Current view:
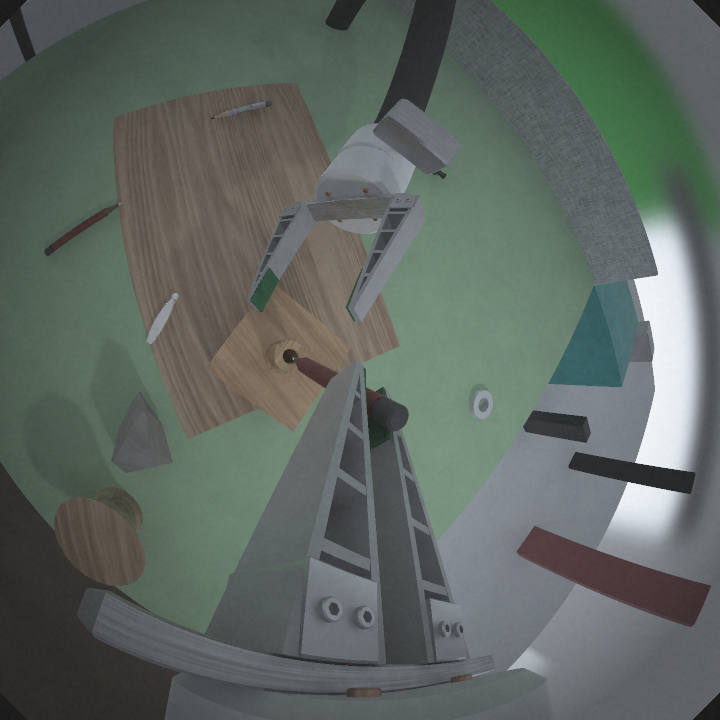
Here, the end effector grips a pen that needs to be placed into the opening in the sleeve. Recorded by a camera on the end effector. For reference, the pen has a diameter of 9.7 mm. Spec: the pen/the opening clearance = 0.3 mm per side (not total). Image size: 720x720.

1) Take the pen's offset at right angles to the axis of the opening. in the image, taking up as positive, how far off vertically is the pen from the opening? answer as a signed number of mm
-1.6 mm
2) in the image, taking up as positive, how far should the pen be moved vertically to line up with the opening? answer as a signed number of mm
+1.6 mm
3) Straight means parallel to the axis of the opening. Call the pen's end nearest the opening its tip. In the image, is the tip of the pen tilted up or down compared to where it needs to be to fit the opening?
up
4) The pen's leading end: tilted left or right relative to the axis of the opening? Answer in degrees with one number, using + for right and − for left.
-7
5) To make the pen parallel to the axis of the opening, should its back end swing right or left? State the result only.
left
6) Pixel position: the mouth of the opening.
(290, 356)
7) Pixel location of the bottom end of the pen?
(292, 358)
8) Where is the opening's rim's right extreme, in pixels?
(297, 356)
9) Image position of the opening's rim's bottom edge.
(290, 363)
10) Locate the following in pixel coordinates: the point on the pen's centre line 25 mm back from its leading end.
(306, 366)
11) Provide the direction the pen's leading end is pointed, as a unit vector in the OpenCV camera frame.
[-0.51, -0.19, 0.84]
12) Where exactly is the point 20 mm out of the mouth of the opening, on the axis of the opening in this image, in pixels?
(296, 355)
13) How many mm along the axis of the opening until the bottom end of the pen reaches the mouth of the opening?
Can't tell exactly from nearly end-on: roughly 0 to 23 mm. A side view would settle it.
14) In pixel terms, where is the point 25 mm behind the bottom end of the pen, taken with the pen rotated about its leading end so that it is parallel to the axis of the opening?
(301, 357)
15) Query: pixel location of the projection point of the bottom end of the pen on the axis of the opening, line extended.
(293, 355)
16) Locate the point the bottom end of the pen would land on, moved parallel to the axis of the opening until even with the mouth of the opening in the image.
(289, 358)
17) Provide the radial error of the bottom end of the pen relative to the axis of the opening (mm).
1.7
